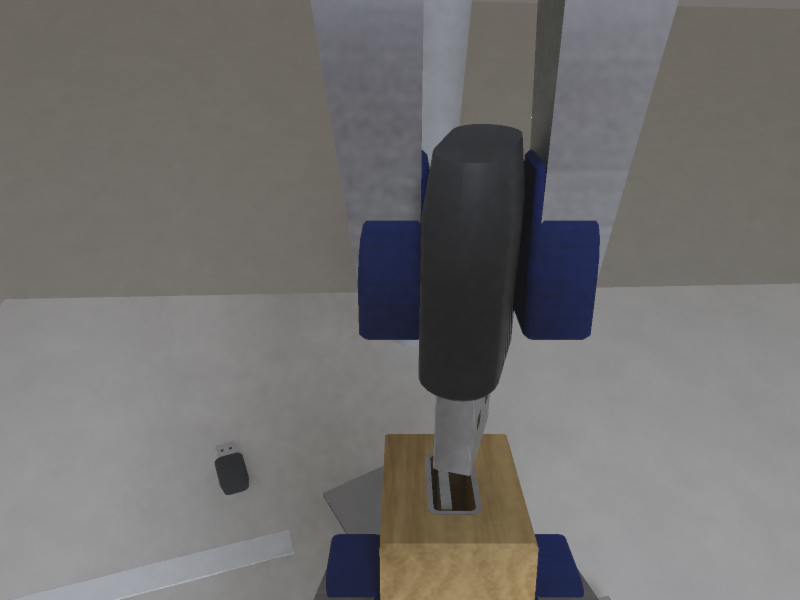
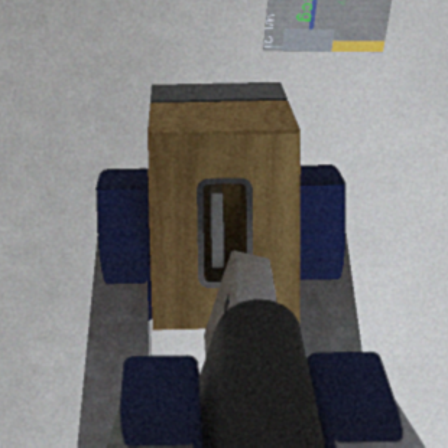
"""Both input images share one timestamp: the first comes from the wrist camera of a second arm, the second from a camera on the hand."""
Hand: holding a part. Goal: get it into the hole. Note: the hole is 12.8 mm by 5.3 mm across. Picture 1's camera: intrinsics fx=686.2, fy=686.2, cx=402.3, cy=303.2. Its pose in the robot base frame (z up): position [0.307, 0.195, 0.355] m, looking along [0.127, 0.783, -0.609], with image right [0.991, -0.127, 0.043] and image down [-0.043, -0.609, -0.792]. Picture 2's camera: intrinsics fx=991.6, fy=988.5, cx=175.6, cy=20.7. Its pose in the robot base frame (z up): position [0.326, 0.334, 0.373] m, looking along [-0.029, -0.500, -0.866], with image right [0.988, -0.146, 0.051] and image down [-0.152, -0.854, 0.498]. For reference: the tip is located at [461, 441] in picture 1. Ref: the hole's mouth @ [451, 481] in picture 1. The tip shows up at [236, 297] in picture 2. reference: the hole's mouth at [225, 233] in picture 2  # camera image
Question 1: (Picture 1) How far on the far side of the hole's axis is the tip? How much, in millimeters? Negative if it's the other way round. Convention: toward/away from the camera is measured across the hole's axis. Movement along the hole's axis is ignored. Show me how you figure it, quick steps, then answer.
Picture 1: tip at [461, 441], hole at [451, 481]
Picture 2: tip at [236, 297], hole at [225, 233]
Let g be the gap along the axis, d the offset away from picture 1's camera, and s the offset to the right in picture 1
s ≈ 1.2 mm
In picture 1 it looks 4.8 mm out along the axis: 0.83 g + 0.55 d = 4.8
In picture 2 it looks 7.2 mm out along the axis: 0.4 g - 0.9 d + 0.18 s = 7.2
Solving: g = 8.4 mm, d = -4.0 mm
So: -4.0
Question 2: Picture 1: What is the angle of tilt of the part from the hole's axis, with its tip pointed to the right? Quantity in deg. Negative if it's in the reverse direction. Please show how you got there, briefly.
Tip at [461, 441]
30 mm back along its center line: [475, 210]
If it were straight, that would be at [469, 198]
The difference has a component of 5.9 px to the right
At about 9.51 px/mm, that's 5.9 / 9.51 = 0.6 mm
Its rear end leans asin(0.6 / 30) = 1° that way, so its tip points to the left
So: -1
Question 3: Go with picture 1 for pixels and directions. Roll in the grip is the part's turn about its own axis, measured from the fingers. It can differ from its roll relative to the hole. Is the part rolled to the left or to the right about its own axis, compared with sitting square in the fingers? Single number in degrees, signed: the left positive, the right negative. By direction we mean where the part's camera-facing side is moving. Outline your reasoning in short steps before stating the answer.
Across its tip, its midline runs from [444, 438] to [480, 445]
Square in the fingers, that would run from [443, 441] to [480, 442]
So it's rolled about 16° to the left
So: 16
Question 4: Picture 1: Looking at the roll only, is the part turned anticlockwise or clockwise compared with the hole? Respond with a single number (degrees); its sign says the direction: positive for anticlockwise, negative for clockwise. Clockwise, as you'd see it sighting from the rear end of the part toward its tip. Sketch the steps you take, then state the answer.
Across its tip, its midline runs from [444, 438] to [480, 445]
Matched to the hole, that would run from [443, 441] to [480, 442]
So it's rolled about 16° clockwise
So: -16
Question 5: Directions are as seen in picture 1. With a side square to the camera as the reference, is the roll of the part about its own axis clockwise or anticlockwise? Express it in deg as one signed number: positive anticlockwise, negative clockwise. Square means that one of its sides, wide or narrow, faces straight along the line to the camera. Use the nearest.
-10
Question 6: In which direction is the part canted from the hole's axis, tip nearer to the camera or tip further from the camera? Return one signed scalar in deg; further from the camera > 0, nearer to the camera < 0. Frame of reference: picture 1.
9
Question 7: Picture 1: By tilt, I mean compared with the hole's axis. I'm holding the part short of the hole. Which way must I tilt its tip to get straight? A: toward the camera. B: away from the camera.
A
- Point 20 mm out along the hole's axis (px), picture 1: [455, 341]
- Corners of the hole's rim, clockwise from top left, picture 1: [429, 455], [467, 455], [476, 511], [433, 511]
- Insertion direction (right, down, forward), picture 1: [0.00, 0.95, 0.32]
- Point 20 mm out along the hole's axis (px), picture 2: [235, 313]
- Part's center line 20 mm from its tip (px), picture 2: [250, 424]
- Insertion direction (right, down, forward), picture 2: [0.00, -0.20, 0.98]
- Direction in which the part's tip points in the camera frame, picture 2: [-0.01, -0.34, 0.94]
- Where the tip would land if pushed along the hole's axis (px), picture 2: [232, 264]
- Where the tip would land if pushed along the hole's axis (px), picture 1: [460, 500]
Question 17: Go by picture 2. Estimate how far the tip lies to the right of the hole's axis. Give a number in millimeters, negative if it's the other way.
0.3
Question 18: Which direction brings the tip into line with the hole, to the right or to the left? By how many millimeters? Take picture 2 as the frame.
Left, 0.3 mm
